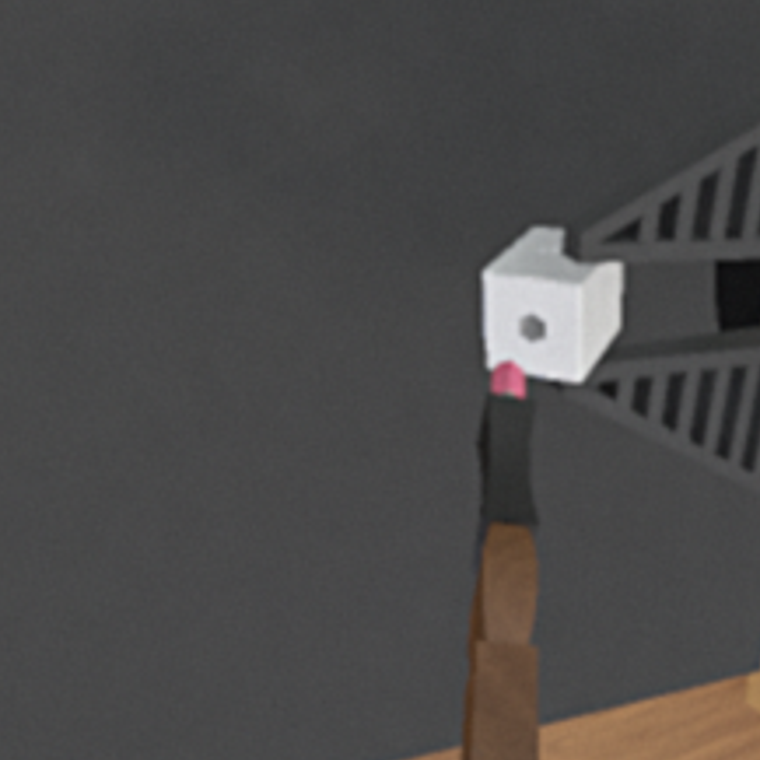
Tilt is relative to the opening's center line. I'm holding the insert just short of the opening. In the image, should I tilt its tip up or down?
Down

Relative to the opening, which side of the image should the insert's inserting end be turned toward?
Right

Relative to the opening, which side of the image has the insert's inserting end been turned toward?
Left

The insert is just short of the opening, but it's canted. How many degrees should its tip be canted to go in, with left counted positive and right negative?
-19°

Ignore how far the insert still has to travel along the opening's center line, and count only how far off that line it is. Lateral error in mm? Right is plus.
2.6 mm

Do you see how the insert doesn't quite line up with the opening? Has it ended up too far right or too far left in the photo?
It's ended up too far right.

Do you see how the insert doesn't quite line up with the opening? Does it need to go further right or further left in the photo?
It needs to go further left.
